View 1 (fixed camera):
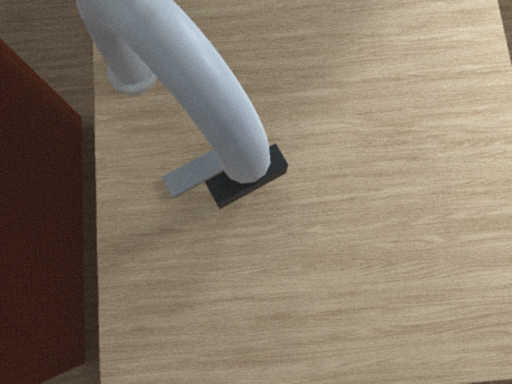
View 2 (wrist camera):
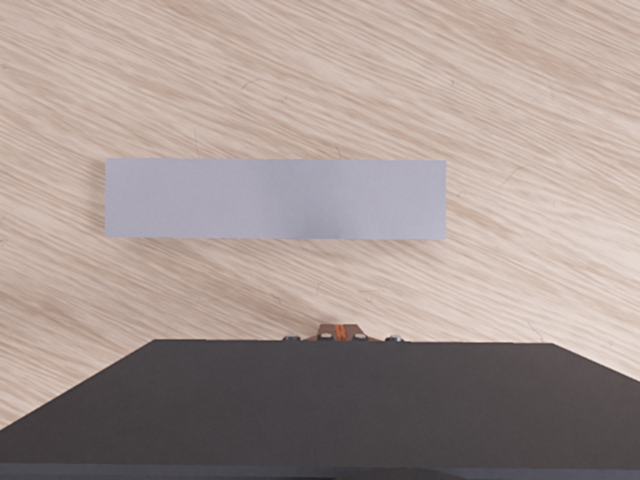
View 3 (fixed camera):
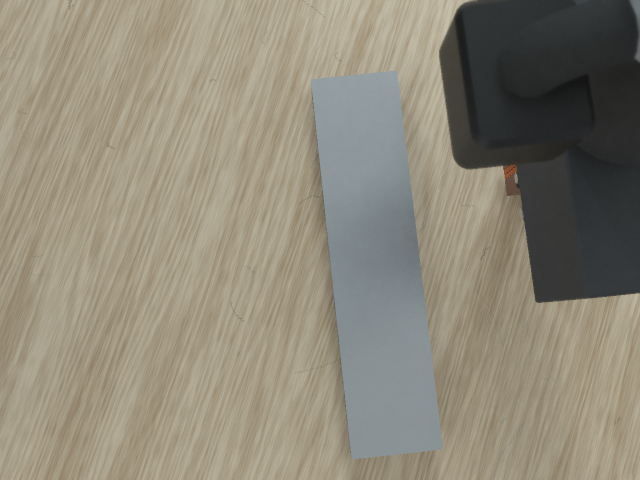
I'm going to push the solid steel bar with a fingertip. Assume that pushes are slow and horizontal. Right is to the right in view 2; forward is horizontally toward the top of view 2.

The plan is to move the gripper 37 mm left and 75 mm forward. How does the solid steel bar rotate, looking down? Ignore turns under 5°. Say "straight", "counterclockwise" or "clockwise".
straight

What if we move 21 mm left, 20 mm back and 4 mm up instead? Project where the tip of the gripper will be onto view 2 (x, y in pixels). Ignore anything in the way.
[297, 375]

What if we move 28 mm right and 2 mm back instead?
[392, 338]

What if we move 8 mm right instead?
[353, 334]
